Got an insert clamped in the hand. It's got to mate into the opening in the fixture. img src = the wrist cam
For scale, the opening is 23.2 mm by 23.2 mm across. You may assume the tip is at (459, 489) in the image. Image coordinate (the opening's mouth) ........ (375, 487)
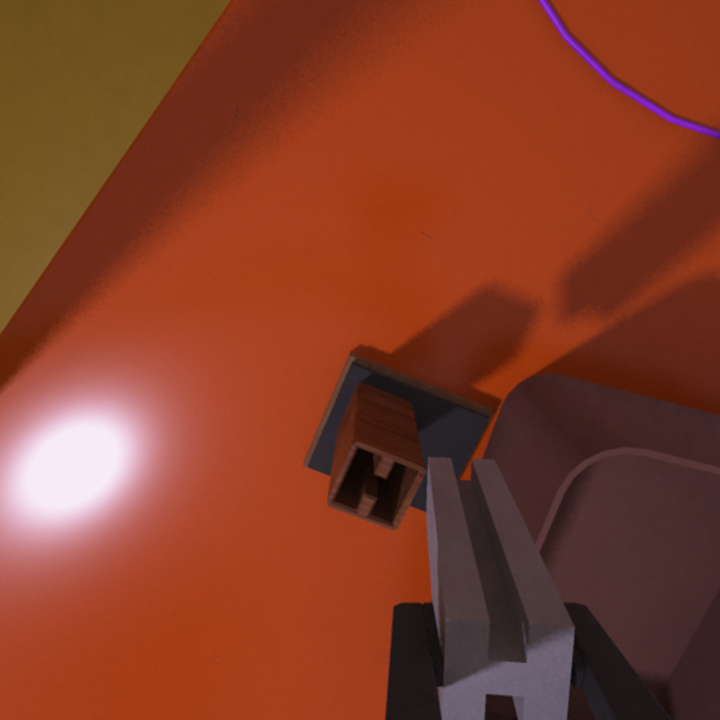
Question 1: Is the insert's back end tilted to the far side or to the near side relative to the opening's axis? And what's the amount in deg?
8° to the near side

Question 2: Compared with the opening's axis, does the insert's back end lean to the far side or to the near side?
Near side

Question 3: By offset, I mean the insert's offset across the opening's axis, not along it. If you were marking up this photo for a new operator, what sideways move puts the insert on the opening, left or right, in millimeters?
Left, 28 mm

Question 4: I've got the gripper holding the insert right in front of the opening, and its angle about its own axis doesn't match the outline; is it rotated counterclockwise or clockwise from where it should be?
It's rotated 22° counterclockwise from where it should be.

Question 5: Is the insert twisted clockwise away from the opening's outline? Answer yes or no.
No

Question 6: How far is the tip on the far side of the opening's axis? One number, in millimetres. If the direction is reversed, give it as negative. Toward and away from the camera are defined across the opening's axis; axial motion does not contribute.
0

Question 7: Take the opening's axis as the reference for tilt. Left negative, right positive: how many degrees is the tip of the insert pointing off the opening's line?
3°

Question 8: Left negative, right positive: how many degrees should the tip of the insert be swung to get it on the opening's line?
-3°
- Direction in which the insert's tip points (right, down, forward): [0.09, -0.17, 0.98]
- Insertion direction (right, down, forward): [0.02, -0.30, 0.95]
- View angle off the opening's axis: 30°
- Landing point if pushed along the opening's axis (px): (455, 474)
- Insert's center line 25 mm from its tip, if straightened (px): (474, 535)
